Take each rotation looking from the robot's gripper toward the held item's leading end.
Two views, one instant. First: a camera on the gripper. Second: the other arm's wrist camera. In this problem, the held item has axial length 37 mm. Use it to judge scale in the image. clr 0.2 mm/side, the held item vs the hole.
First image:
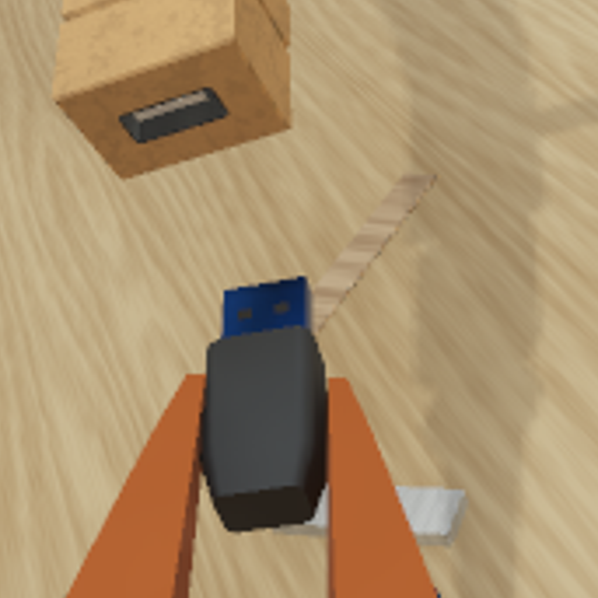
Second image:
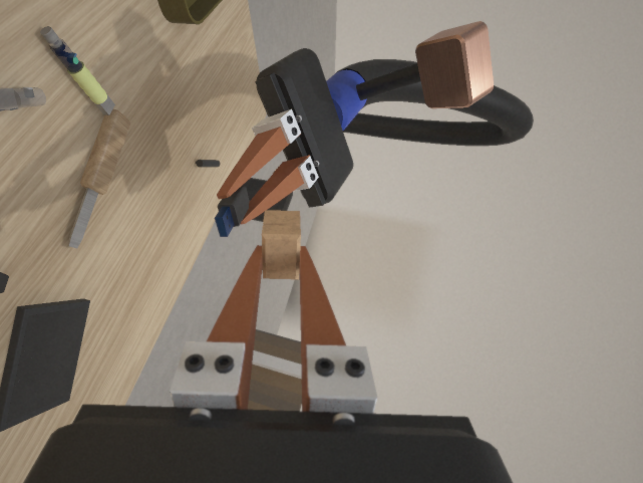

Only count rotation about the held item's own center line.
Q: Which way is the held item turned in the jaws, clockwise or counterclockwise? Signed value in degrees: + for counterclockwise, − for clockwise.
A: 15
